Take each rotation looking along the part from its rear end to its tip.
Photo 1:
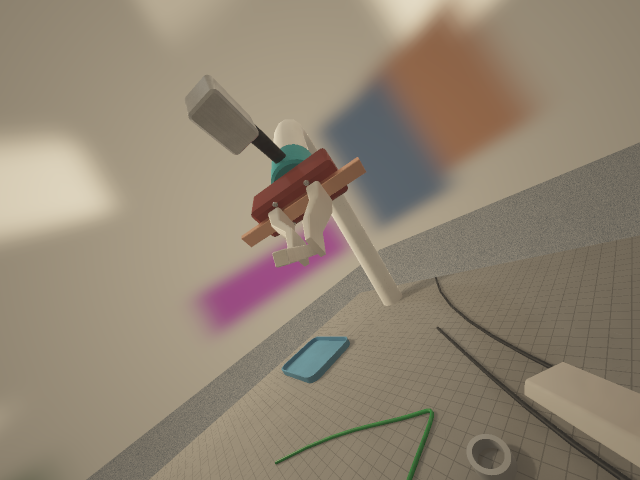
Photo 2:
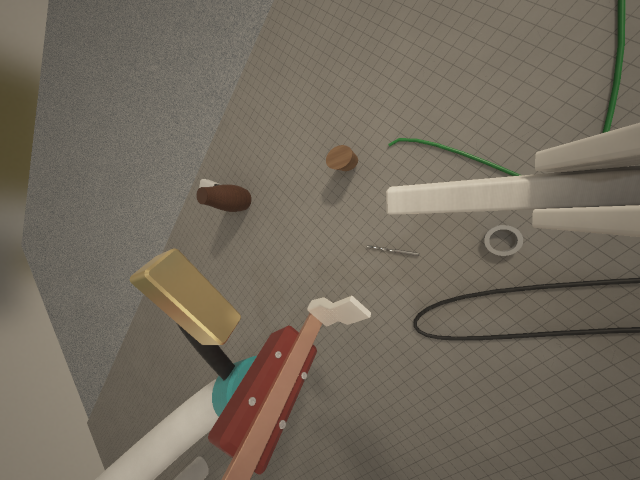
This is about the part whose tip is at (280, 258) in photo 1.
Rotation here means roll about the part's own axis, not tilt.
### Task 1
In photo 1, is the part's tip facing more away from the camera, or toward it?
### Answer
toward

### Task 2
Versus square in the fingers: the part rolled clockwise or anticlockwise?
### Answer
anticlockwise

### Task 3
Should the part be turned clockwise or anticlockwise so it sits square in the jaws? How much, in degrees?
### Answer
13 deg clockwise
